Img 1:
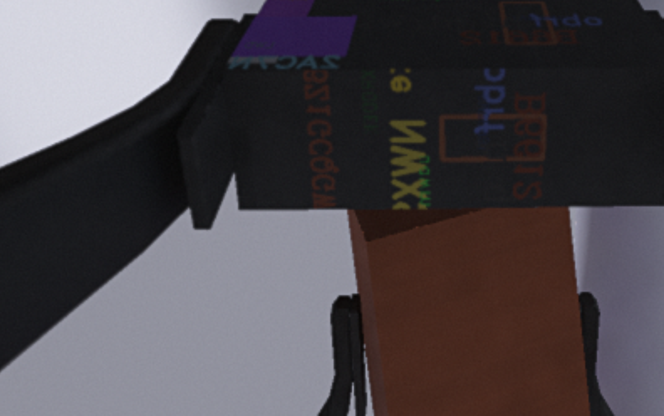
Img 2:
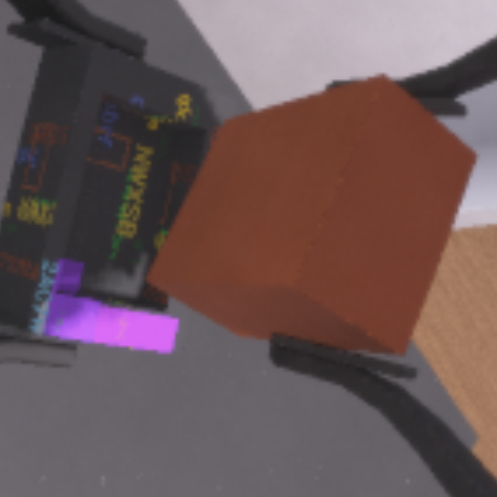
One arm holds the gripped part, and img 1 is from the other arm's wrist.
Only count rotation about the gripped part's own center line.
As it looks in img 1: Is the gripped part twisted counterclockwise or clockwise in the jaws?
Counterclockwise
